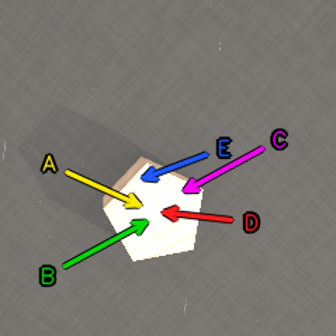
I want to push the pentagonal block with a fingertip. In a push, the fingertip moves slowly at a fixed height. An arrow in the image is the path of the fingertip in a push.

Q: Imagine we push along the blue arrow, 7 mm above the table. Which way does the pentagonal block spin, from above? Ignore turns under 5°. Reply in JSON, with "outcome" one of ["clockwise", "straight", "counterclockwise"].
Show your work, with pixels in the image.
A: The push goes from (206, 154) to (144, 178).
In the image, it goes mostly left.
The center of mass is at (152, 208). Projected to the push's height, it's at (150, 204).
The push's line passes above the center of mass.
Pushing left, above the center of mass, turns it counterclockwise.
Answer: {"outcome": "counterclockwise"}
